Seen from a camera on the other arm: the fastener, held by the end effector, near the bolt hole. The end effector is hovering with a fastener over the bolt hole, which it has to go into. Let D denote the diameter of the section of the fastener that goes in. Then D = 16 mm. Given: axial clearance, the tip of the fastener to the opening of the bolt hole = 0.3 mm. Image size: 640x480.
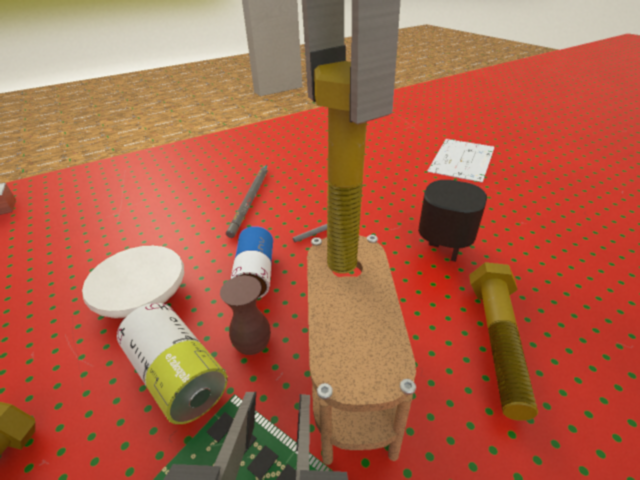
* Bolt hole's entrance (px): (347, 267)
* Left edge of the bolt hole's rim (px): (331, 267)
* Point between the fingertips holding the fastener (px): (347, 107)
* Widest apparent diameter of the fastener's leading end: 28 px
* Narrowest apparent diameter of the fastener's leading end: 18 px
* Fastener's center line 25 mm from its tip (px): (343, 224)
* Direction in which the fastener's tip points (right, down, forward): [0.01, 0.79, 0.61]
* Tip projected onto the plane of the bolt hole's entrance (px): (342, 264)
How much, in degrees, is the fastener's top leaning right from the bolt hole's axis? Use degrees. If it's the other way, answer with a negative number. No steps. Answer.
1
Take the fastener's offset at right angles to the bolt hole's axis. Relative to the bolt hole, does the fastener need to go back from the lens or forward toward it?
Forward toward the lens, 2.4 mm.
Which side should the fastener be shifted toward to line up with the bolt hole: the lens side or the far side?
the lens side
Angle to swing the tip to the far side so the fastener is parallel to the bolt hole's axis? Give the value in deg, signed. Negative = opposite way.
1
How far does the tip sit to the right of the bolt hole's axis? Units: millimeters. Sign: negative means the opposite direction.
-2.6
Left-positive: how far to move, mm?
-2.6 mm
